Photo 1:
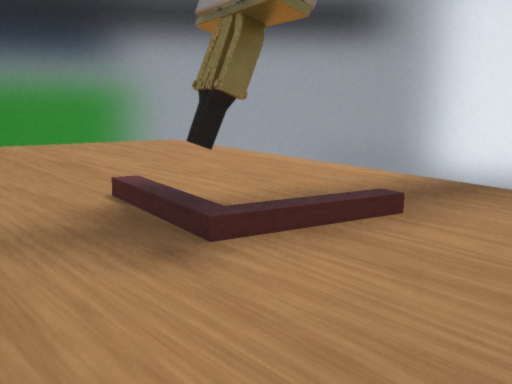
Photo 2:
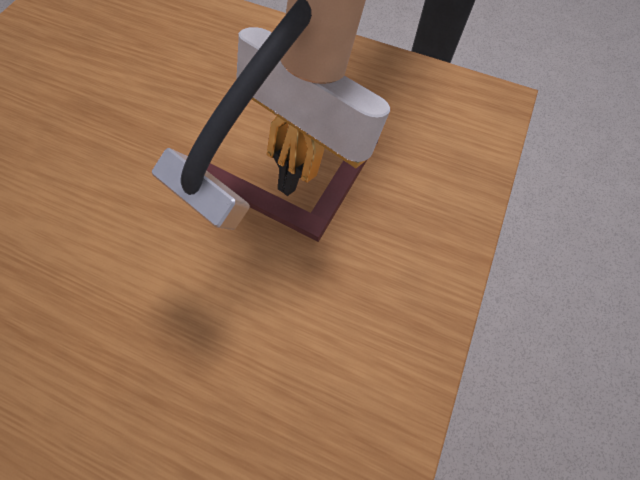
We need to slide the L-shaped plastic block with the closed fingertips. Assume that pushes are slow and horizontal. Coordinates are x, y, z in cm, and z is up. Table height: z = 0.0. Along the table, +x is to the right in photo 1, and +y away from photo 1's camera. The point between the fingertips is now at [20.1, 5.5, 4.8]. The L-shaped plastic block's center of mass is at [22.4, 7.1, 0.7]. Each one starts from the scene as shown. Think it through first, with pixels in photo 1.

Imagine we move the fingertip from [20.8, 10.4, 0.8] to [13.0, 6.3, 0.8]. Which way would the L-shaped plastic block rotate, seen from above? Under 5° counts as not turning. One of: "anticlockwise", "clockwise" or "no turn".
Center of mass: [236, 205]
Path: [215, 194] to [89, 203]
Looking along the push, its line passes 3.7 cm right of the center of mass.
Pushing on the right turns it counterclockwise.
Answer: anticlockwise

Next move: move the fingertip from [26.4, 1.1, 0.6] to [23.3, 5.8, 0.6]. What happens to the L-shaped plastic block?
Center of mass: [236, 205]
Path: [305, 230] to [249, 211]
Looking along the push, its line passes 0.1 cm right of the center of mass.
That leaves almost no lever to turn it.
Answer: It slides along with almost no turn.
